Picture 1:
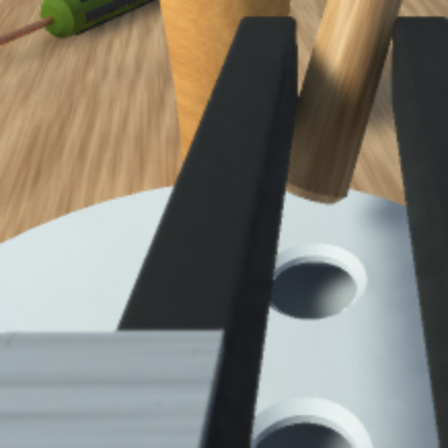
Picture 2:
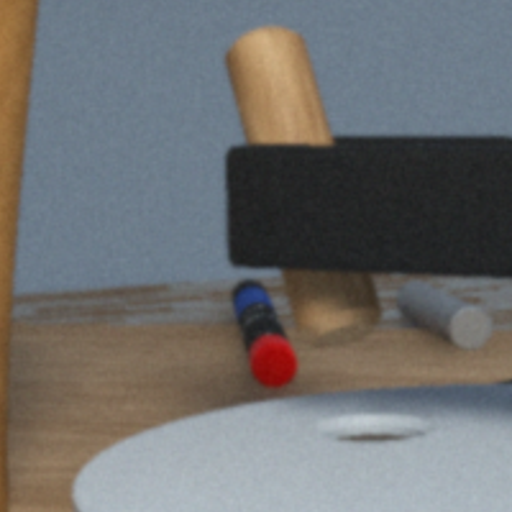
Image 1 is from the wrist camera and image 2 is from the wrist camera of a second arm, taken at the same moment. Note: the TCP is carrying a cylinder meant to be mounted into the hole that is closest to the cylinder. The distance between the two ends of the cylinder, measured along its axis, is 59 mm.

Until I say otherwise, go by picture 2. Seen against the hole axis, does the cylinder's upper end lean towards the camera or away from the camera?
Away

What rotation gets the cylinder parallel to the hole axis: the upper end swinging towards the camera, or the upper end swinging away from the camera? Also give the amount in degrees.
Towards, 26.5°

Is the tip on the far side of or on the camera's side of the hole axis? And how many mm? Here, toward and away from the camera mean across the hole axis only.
Far side, 1.4 mm

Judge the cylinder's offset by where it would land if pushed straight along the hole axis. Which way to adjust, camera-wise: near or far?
Near.

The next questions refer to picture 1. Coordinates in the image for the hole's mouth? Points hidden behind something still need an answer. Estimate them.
(312, 278)

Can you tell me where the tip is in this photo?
(308, 195)

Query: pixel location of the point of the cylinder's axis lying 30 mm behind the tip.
(349, 52)

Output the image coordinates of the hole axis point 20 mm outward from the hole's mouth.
(311, 192)

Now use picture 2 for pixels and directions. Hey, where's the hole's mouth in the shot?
(373, 427)

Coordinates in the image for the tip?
(343, 336)

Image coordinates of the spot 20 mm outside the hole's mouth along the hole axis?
(372, 313)

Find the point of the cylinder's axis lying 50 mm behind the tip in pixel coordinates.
(273, 84)

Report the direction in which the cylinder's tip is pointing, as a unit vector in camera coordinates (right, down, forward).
[0.27, 0.90, -0.34]

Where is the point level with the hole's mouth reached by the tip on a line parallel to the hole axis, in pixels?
(344, 426)

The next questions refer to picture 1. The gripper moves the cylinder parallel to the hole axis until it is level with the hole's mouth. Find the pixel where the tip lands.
(309, 261)

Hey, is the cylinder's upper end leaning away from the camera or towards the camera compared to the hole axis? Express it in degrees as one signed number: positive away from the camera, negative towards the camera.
24.3

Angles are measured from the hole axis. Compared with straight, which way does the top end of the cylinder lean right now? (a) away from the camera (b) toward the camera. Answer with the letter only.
a
